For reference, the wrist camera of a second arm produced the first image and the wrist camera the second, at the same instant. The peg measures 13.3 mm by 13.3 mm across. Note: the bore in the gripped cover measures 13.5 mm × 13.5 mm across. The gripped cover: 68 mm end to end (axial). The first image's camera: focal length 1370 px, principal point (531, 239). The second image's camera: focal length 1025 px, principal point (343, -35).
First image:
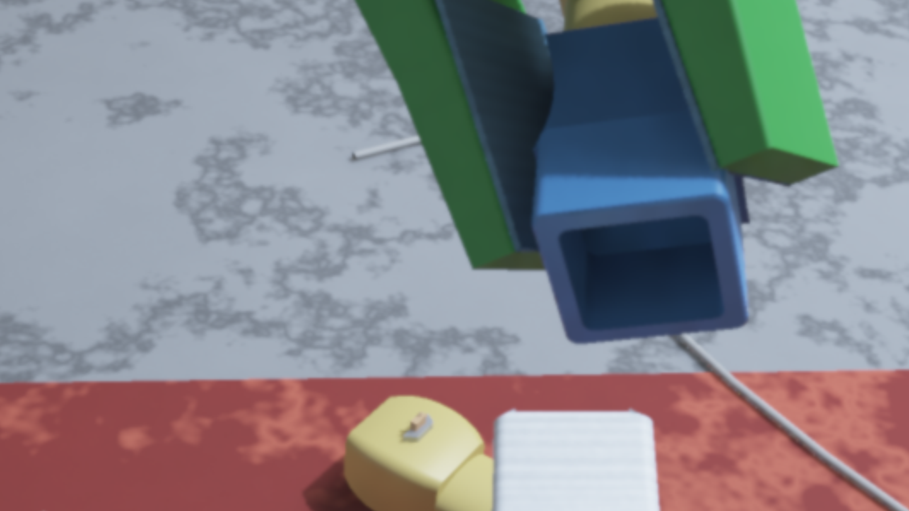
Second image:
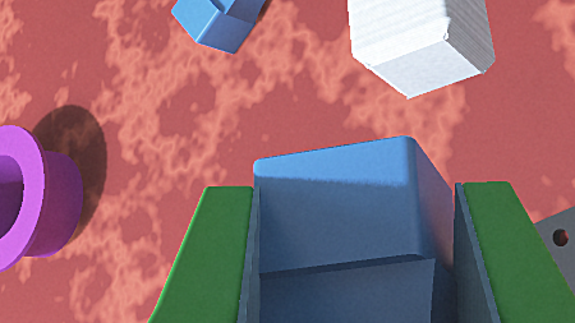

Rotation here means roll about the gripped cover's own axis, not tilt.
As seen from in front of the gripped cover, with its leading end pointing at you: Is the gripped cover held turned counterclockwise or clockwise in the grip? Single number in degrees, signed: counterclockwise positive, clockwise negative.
-20
